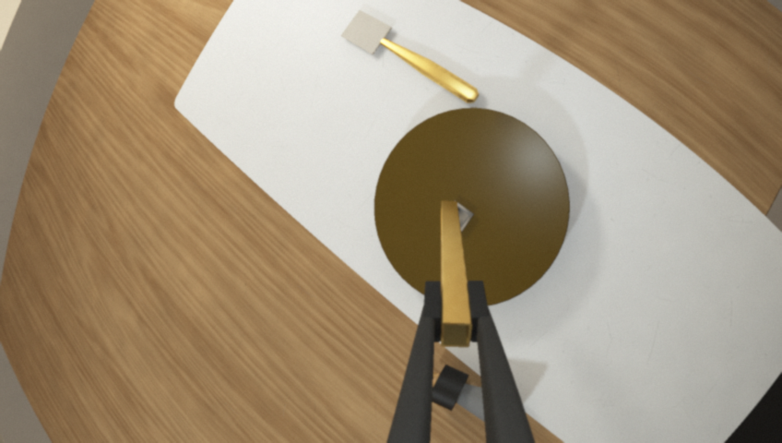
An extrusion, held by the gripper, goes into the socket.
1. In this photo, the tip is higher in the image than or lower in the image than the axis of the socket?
higher
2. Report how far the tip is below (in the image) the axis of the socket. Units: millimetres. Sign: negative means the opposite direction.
-4.4
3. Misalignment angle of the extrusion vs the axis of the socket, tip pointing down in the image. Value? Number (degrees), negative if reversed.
-20
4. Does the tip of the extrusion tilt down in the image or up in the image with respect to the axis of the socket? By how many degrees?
up, 20°
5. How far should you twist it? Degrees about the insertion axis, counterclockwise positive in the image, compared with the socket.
-31
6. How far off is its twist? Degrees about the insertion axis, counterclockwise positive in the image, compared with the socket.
+31
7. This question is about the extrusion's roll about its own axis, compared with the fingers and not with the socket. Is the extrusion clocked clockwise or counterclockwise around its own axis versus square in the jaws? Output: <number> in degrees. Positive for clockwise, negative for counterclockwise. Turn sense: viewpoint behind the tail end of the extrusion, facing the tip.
3
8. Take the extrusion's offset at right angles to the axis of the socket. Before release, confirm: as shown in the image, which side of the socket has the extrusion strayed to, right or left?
Right
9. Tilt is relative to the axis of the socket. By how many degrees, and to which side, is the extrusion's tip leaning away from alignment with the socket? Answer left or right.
13 degrees, left
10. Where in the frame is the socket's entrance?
(457, 216)
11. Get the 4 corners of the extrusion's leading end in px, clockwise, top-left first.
(441, 200), (457, 201), (456, 216), (440, 215)
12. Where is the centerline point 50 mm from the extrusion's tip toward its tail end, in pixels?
(450, 238)
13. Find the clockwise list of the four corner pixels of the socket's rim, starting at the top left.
(455, 206), (468, 215), (459, 227), (447, 218)
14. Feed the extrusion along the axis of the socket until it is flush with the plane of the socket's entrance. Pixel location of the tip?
(461, 210)
